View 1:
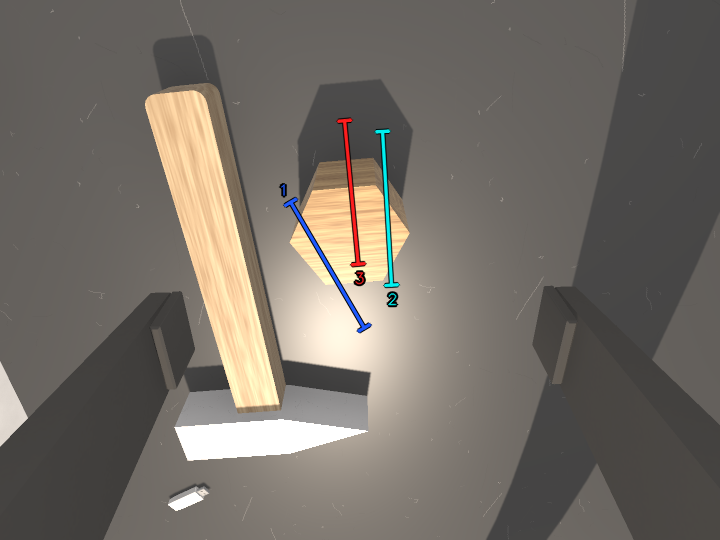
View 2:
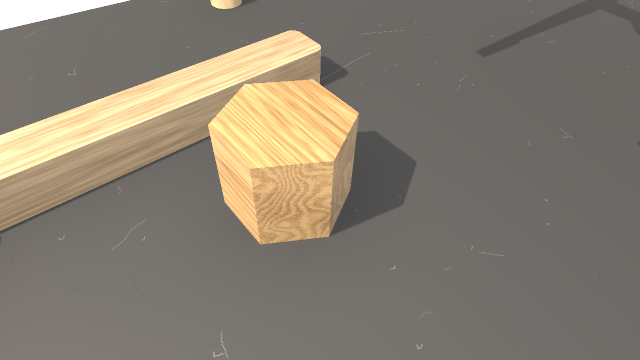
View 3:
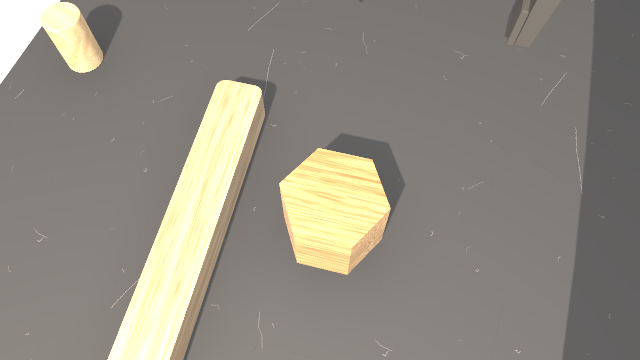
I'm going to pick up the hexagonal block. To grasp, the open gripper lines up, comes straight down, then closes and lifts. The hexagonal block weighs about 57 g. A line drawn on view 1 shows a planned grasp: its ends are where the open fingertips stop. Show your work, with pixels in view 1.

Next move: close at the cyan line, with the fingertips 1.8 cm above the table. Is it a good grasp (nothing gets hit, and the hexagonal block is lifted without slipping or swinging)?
Open fingertips: (382, 131) and (391, 285)
Way in: clear.
The fingers overlap it by 2.6 cm from their tips.
Width at the pads: 4.9 cm
Once gripped, the pads press on it head-on.
Weight: about 57 g
Center of mass: (350, 219), 2.0 cm horizontally from the middle of where it's gripped
The pads can hold that.
Answer: Yes.
